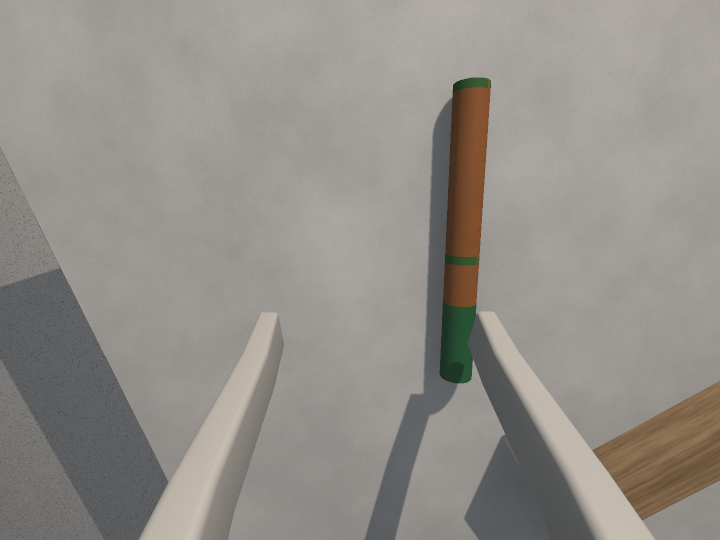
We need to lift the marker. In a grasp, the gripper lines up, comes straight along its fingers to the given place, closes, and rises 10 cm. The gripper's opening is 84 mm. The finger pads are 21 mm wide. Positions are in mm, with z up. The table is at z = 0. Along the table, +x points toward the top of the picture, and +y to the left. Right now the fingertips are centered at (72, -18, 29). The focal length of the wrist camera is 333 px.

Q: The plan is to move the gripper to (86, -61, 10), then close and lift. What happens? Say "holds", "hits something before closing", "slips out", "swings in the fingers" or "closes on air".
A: holds
